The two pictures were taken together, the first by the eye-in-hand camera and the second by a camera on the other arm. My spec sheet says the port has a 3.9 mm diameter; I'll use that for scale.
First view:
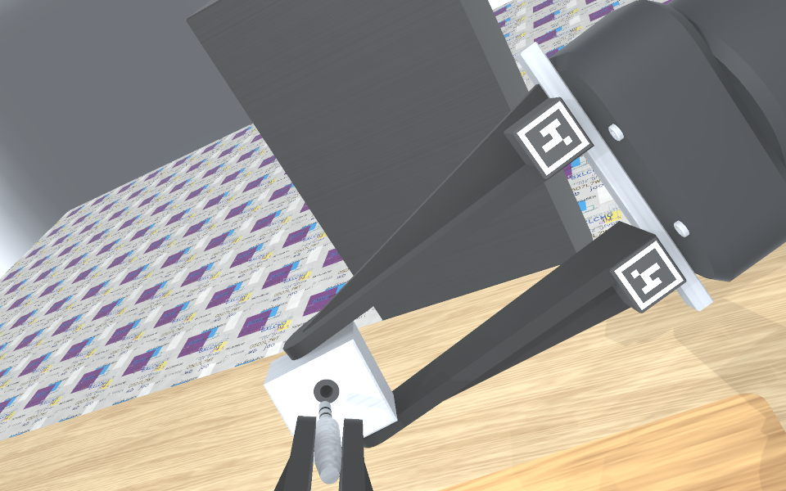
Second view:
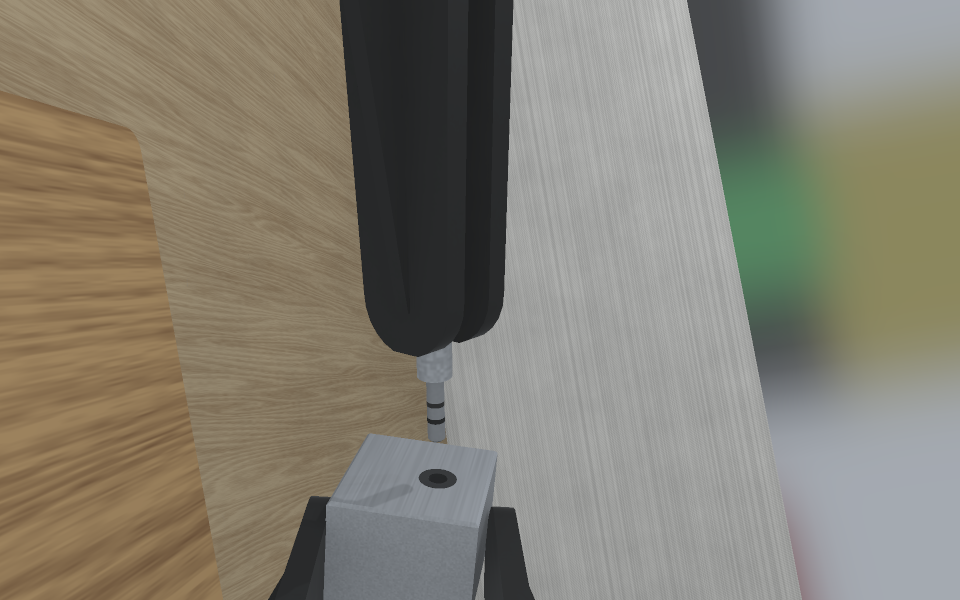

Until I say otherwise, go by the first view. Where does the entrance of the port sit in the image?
[326, 391]
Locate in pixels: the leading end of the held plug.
[324, 405]
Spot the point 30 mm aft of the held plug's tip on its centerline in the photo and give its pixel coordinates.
[328, 459]
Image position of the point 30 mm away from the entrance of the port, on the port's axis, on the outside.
[322, 433]
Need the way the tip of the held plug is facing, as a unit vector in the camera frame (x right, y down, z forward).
[-0.13, -0.22, 0.97]
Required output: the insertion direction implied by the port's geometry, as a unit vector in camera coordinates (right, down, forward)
[-0.06, -0.16, 0.99]
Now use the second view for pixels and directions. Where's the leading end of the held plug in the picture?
[436, 439]
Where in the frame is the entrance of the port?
[437, 478]
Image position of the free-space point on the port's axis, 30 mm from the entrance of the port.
[448, 340]
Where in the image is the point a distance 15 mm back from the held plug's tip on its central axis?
[434, 370]
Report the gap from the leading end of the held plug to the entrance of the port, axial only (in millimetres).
8 mm
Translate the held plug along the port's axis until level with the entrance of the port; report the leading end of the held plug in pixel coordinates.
[433, 476]
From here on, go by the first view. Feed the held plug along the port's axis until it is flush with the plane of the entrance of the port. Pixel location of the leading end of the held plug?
[325, 395]
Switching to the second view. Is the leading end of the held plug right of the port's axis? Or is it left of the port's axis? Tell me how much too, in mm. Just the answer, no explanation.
Left, 1 mm
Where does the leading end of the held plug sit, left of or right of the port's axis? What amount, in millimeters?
Left, 1 mm
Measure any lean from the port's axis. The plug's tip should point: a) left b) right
a
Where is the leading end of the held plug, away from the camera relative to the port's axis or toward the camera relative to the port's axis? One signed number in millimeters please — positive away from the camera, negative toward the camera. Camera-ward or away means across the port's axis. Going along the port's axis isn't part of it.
1
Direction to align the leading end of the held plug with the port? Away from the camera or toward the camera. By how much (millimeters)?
Toward, 1 mm
